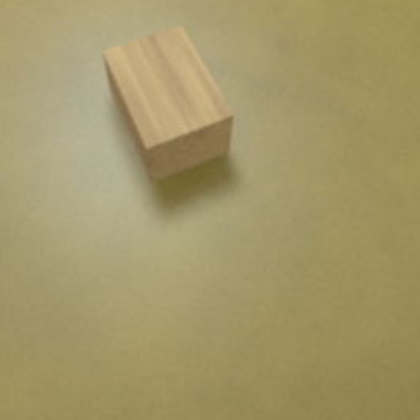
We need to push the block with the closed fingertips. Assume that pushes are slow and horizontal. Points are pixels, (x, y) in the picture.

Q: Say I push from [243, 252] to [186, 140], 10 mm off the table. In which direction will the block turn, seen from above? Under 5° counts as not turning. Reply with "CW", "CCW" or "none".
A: none
